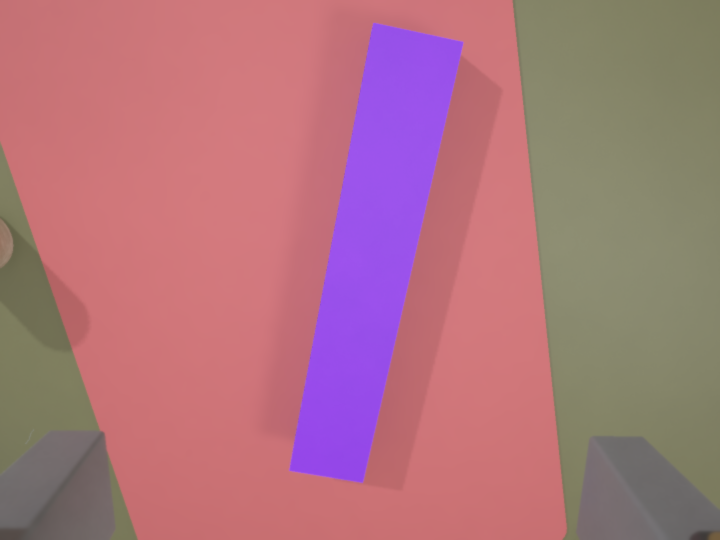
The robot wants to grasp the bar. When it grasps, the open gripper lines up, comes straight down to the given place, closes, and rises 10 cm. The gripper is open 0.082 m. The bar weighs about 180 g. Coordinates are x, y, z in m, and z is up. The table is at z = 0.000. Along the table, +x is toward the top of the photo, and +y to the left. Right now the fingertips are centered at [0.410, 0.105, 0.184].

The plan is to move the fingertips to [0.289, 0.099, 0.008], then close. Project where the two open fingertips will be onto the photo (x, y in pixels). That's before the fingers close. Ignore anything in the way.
[283, 473] and [441, 475]

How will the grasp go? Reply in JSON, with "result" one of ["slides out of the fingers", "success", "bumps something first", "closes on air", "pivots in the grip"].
{"result": "slides out of the fingers"}
